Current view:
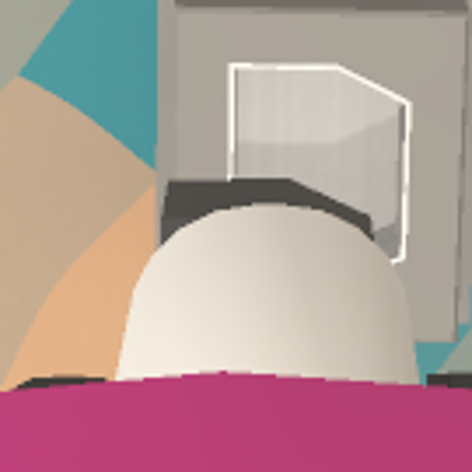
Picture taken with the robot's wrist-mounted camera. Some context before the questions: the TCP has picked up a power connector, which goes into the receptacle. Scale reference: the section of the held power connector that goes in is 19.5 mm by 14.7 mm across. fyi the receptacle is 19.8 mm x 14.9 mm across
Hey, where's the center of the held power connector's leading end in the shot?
(271, 304)

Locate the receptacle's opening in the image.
(318, 178)

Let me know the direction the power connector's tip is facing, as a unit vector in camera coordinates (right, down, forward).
[0.00, -0.20, 0.98]

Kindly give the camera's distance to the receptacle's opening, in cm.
17.8 cm

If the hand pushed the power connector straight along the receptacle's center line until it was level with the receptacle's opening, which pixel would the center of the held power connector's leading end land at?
(274, 178)

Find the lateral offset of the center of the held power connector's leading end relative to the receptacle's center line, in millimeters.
3.9 mm
